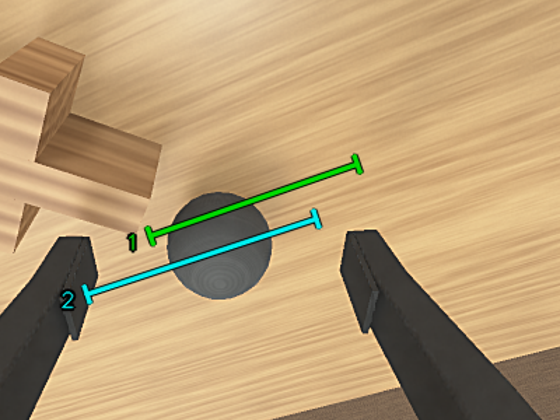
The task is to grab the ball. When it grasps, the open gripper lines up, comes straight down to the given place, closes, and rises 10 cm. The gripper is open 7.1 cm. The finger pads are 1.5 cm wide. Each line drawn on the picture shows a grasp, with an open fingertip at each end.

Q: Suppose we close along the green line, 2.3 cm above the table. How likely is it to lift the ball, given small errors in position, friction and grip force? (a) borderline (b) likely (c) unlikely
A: c
